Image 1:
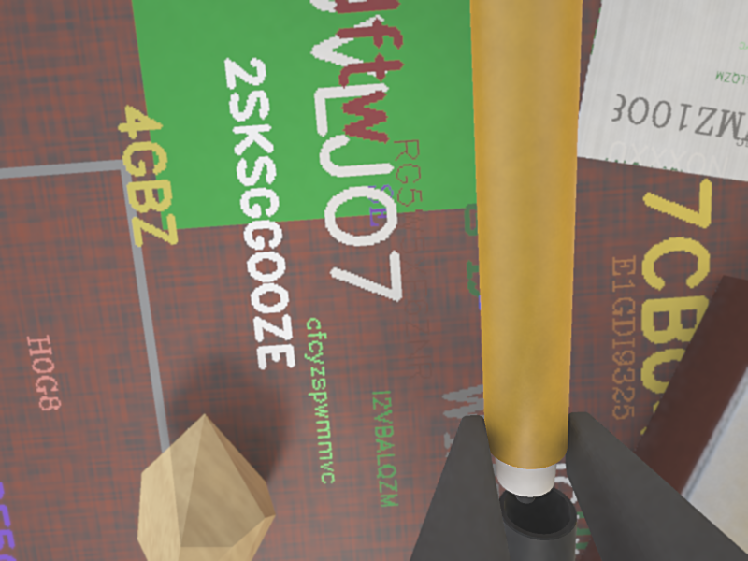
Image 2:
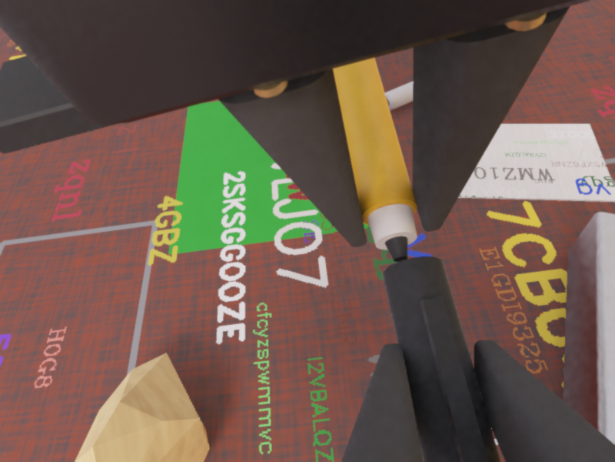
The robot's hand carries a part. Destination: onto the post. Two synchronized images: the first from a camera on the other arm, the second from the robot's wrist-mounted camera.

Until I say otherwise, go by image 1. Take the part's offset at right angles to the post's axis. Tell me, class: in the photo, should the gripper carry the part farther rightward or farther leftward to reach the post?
It should carry it farther leftward.
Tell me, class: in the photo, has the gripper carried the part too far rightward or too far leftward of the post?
It has carried it too far rightward.
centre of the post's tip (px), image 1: (525, 496)
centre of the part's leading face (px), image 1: (536, 508)
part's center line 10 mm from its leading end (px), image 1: (536, 543)
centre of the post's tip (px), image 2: (400, 259)
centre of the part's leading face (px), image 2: (412, 267)
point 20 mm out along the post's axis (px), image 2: (419, 332)
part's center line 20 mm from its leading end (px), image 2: (431, 343)
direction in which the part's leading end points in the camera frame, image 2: [-0.13, -0.89, 0.43]
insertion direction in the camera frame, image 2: [-0.14, -0.89, 0.43]
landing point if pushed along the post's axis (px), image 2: (409, 257)
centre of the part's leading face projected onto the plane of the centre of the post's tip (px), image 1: (536, 496)
